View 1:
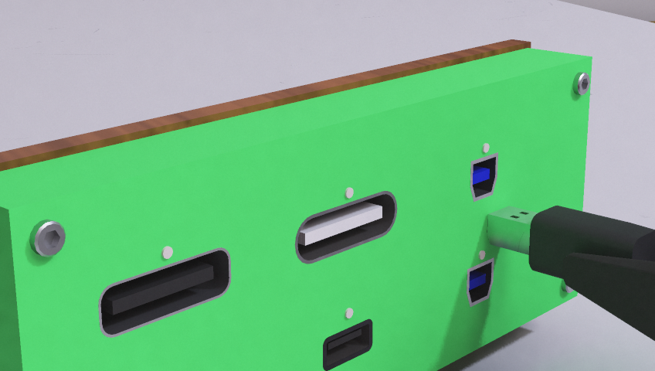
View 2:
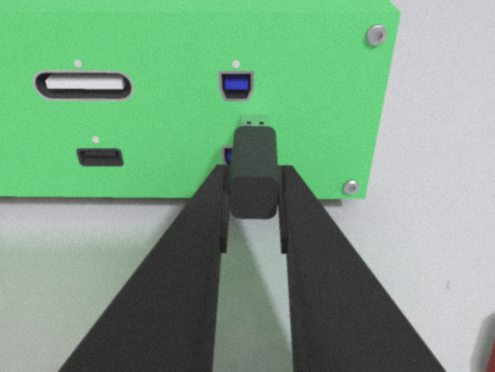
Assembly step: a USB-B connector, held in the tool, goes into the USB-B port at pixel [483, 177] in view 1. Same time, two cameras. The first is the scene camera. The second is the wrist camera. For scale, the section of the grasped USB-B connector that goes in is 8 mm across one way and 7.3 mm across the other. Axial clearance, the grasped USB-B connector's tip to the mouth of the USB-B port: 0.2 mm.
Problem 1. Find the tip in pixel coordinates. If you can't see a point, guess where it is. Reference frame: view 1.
[497, 225]
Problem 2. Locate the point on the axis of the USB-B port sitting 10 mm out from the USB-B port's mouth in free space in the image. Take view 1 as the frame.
[523, 186]
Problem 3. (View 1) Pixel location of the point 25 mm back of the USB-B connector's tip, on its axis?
[597, 251]
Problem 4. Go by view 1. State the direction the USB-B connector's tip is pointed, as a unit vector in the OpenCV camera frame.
[-0.73, -0.19, 0.66]
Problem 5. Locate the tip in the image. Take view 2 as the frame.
[255, 124]
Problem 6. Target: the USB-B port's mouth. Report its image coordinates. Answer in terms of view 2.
[236, 86]
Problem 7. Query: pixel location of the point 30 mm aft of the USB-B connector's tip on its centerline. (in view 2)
[254, 183]
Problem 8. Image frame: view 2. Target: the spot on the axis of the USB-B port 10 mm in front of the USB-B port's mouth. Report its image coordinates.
[235, 102]
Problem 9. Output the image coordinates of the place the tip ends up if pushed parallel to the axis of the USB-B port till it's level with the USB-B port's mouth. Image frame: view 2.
[255, 124]
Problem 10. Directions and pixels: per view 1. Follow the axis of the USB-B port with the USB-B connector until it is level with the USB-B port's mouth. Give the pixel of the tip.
[496, 225]
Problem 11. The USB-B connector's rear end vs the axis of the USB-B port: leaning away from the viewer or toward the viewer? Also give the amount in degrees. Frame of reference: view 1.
Toward, 1°
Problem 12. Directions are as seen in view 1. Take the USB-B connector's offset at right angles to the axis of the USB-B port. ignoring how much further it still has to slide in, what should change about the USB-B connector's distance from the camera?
make it closer
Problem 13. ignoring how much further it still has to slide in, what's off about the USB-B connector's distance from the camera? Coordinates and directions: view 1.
it's too far
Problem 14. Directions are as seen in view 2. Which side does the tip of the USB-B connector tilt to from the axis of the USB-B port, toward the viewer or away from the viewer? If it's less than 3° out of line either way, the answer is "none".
none
